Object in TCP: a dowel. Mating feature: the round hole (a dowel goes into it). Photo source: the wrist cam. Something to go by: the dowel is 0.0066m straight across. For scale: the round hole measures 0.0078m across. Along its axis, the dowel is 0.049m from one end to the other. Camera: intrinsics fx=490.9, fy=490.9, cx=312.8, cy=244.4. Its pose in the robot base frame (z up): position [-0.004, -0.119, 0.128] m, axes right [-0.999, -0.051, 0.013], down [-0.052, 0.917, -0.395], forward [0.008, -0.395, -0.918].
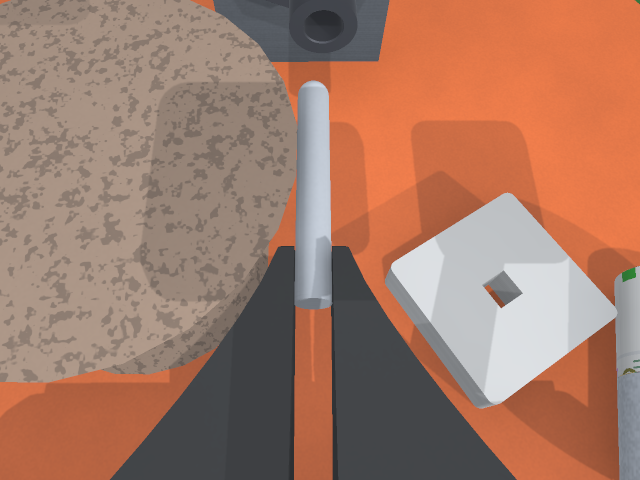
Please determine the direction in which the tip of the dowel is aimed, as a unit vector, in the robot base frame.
[0.05, -1.00, -0.02]
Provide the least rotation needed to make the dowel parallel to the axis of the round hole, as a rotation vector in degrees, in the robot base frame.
[-1, 0, 1]
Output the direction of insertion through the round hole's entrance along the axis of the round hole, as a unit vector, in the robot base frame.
[0.07, -1.00, 0.00]
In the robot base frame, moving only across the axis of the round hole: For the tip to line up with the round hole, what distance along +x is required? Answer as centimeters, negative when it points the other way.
-0.19
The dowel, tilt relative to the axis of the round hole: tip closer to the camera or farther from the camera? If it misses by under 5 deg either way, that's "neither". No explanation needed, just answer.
neither
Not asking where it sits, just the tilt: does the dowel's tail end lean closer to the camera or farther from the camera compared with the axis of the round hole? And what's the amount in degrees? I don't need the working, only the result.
Closer, 1.1 deg
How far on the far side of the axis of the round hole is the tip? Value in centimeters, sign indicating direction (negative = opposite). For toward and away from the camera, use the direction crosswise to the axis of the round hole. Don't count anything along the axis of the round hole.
1.04
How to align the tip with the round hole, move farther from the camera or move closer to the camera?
Closer
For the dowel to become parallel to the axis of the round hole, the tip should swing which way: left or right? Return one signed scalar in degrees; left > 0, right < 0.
1.1
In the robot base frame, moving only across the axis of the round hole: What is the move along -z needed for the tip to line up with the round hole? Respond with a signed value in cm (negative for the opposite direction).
-1.05
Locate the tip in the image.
(313, 85)
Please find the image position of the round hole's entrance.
(323, 27)
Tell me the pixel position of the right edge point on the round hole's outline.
(342, 26)
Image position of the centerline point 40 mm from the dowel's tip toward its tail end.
(313, 256)
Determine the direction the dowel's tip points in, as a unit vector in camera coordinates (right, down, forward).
[0.00, -0.91, 0.41]
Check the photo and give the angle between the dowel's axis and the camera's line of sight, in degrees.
47.6 deg
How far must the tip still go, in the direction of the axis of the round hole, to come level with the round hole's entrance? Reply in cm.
0.53 cm
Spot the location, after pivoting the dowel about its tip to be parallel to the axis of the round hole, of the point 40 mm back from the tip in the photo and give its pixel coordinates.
(317, 258)
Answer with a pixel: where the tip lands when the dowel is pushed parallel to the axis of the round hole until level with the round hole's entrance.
(312, 65)
